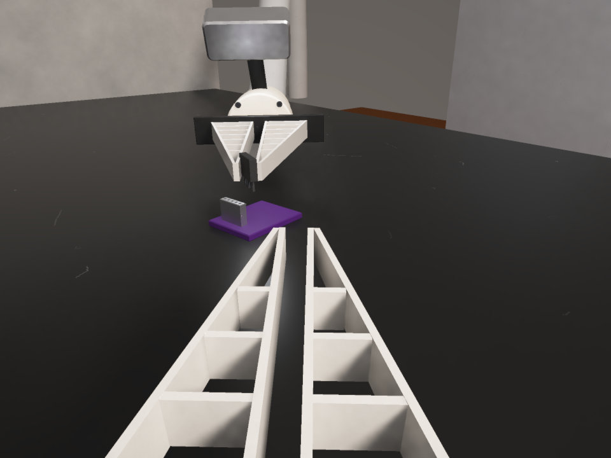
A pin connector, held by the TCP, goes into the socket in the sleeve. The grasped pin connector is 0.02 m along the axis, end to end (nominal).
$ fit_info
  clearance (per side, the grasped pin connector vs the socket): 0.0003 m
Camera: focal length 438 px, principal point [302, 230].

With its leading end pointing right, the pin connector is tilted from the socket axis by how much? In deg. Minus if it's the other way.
0.0

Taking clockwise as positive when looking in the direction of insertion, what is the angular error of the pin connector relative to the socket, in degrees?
23.7°

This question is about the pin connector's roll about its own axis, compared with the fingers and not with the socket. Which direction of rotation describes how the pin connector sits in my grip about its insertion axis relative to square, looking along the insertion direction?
Counterclockwise

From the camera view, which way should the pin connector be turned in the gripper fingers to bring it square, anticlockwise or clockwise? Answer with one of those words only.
clockwise

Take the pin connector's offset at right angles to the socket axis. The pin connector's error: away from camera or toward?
Toward the camera.

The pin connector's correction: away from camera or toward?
Away from the camera.
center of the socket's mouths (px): [232, 201]
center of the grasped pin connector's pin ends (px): [249, 187]
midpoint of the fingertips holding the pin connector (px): [247, 172]
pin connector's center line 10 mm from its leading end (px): [248, 171]
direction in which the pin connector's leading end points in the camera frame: [0.02, 0.91, 0.41]
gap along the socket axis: 12 mm
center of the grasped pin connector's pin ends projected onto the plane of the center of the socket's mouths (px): [250, 206]
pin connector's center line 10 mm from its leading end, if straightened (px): [248, 171]
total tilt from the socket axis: 0.0 degrees
